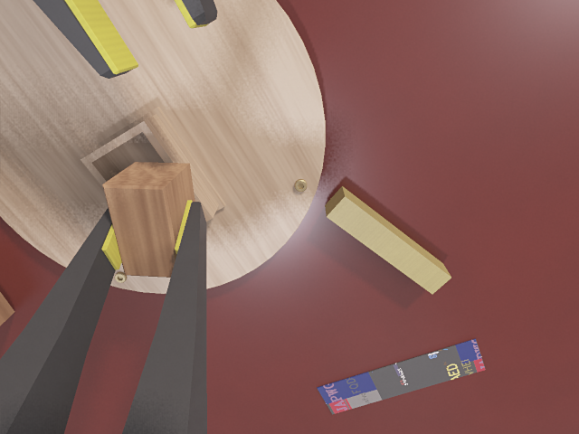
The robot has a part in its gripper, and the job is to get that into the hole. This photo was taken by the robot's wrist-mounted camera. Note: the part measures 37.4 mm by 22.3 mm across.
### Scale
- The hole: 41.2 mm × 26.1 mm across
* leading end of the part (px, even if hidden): [170, 204]
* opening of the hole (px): [148, 190]
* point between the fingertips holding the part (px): [161, 210]
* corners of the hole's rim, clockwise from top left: [91, 162], [142, 131], [202, 215], [154, 241]
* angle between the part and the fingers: 23 degrees
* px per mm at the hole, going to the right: 2.4
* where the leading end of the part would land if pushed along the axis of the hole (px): [172, 202]
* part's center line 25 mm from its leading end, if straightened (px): [149, 232]

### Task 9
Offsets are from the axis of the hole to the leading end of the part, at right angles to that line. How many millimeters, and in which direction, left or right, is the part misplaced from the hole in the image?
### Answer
9.0 mm, right

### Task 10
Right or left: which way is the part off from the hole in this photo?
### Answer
It's off to the right.

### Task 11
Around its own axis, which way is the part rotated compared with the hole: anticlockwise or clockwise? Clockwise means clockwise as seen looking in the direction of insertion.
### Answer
clockwise

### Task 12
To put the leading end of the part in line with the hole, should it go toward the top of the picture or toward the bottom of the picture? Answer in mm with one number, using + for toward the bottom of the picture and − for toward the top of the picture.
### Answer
-5.6

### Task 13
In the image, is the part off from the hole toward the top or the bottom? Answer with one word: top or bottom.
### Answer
bottom
